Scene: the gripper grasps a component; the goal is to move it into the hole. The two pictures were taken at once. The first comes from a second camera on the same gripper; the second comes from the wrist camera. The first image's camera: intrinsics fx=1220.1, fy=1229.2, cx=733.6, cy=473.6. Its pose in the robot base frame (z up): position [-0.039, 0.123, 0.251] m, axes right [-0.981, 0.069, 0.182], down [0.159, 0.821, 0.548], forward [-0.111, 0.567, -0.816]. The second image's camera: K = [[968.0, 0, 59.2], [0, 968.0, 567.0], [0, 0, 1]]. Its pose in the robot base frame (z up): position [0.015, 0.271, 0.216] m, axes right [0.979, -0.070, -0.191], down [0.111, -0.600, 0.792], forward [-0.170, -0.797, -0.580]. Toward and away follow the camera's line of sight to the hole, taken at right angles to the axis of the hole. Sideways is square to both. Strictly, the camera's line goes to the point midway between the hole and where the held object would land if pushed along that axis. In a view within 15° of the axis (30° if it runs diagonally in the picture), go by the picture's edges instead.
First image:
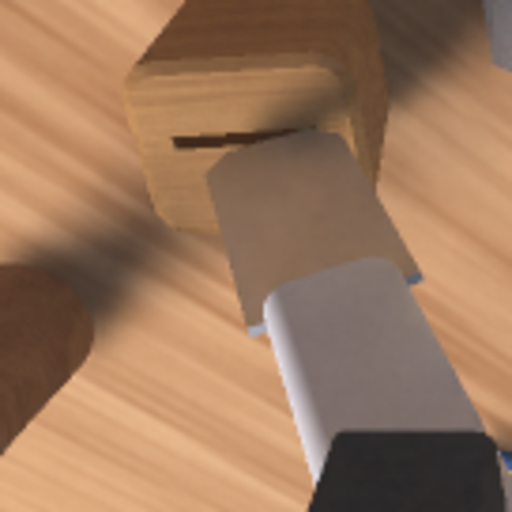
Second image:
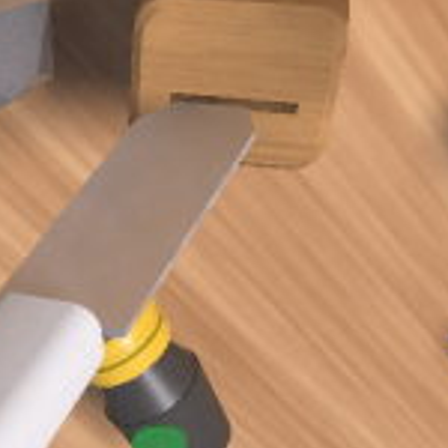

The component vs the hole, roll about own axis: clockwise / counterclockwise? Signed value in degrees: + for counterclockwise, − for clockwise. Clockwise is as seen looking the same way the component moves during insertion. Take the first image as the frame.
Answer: 8
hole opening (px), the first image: (245, 138)
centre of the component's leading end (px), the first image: (269, 141)
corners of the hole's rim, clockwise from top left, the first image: (171, 137), (315, 127), (318, 140), (175, 150)
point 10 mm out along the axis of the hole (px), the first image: (236, 160)
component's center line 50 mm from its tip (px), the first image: (319, 262)
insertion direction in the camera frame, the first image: [-0.18, -0.55, 0.82]
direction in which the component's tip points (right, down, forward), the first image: [-0.42, -0.51, 0.75]
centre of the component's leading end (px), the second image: (210, 105)
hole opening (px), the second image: (233, 103)
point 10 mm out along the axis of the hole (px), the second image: (228, 134)
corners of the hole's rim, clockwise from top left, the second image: (170, 92), (298, 103), (296, 114), (169, 103)
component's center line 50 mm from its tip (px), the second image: (92, 269)
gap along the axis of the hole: 1.7 mm
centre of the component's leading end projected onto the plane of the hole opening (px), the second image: (211, 100)
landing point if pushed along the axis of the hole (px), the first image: (270, 138)
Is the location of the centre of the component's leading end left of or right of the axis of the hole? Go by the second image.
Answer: left
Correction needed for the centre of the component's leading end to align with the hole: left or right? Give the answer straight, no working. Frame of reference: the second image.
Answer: right
